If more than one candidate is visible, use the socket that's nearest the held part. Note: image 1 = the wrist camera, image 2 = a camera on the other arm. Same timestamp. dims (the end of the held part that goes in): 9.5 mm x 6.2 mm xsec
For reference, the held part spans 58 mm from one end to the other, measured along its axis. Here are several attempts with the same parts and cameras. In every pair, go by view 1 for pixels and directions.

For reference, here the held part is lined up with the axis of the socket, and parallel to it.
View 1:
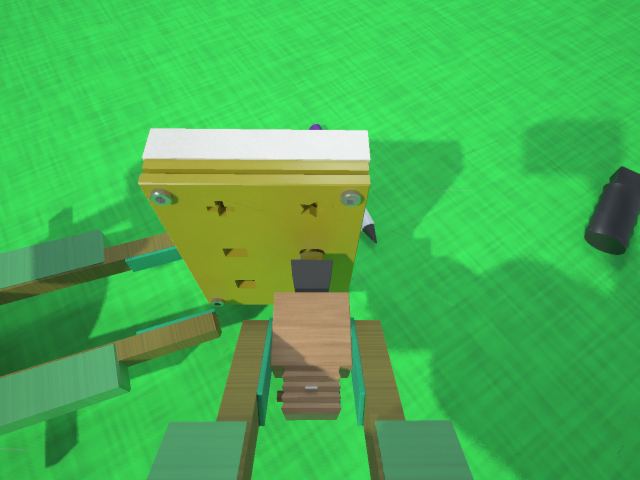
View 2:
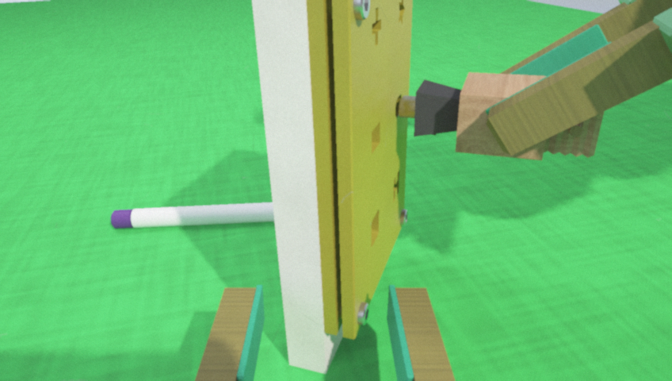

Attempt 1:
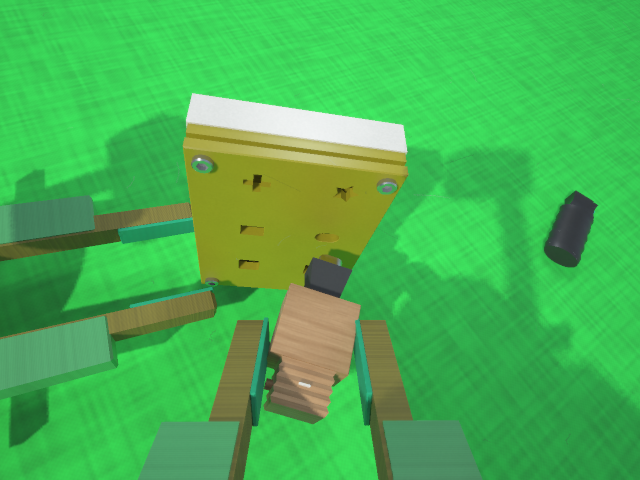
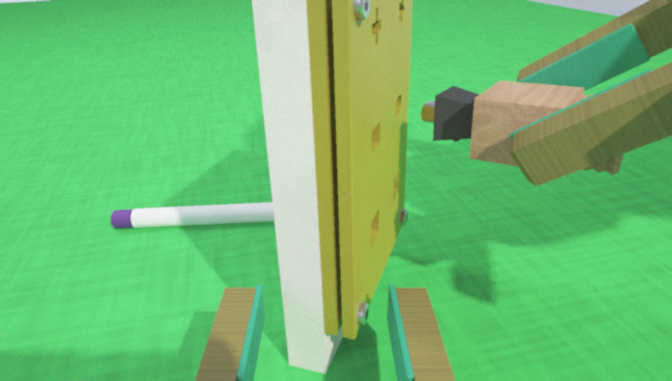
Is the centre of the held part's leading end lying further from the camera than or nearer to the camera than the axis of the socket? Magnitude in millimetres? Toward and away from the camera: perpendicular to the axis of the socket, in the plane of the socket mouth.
Further, 1.8 mm
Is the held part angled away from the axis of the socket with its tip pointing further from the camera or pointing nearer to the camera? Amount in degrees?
Further, 5 degrees
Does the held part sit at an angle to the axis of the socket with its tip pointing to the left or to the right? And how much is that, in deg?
Right, 13 degrees
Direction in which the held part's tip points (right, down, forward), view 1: [0.22, -0.80, 0.56]

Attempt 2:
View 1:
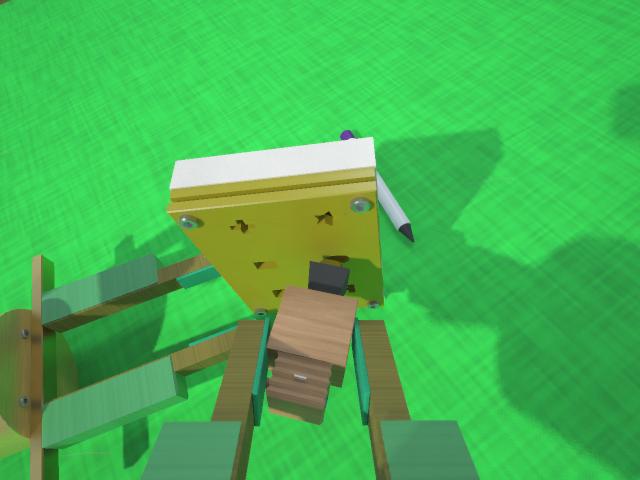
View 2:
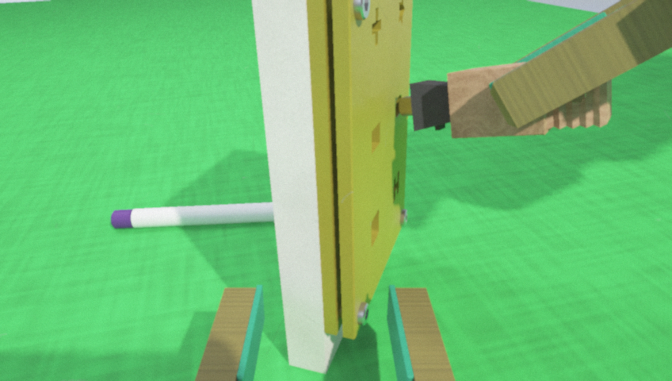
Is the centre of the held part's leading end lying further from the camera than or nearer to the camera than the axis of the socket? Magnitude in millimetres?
Nearer, 0.5 mm
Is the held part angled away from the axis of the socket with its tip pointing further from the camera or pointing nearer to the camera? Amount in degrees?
Further, 11 degrees
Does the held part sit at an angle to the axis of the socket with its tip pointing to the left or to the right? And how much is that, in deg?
Right, 12 degrees
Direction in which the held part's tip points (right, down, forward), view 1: [0.22, -0.73, 0.64]
